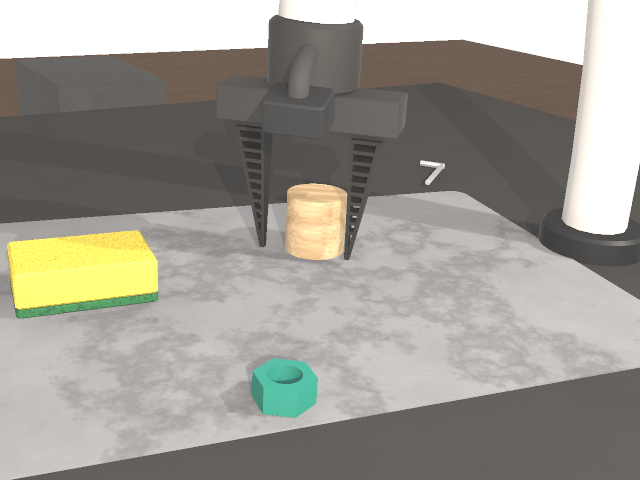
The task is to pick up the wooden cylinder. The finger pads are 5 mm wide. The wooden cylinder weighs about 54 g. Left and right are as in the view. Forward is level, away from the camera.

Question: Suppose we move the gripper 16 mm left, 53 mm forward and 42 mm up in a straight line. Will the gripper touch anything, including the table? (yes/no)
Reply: yes
